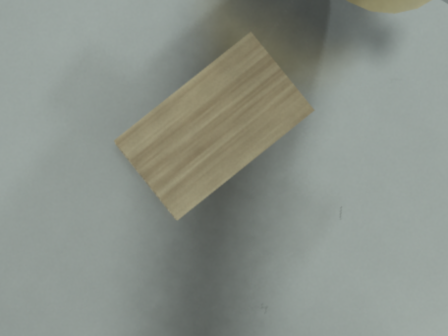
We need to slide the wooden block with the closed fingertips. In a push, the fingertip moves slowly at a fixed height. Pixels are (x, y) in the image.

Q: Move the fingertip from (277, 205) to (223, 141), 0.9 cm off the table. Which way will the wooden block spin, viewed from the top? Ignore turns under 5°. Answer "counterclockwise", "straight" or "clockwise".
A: straight
